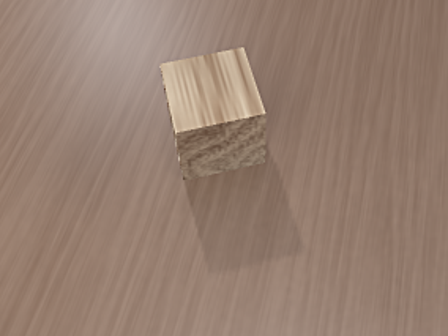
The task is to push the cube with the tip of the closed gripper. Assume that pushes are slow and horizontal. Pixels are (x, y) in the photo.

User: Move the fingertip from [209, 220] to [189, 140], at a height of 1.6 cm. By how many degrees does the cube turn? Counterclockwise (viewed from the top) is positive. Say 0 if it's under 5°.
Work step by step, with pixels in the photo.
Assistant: In the photo, it goes mostly up.
The center of mass is at [213, 114].
The push's line passes left of the center of mass.
Pushing up, left of the center of mass, turns it clockwise.
Answer: -25
